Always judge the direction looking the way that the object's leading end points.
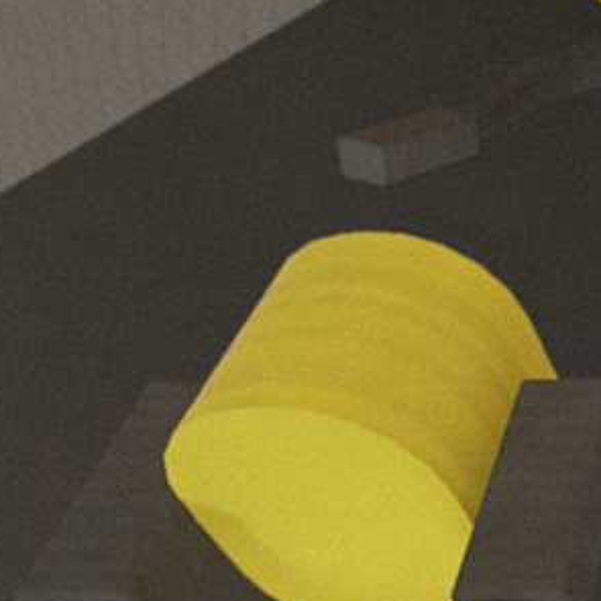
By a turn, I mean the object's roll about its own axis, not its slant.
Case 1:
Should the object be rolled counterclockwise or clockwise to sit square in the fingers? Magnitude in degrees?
7 degrees clockwise
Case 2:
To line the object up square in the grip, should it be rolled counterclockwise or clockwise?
clockwise
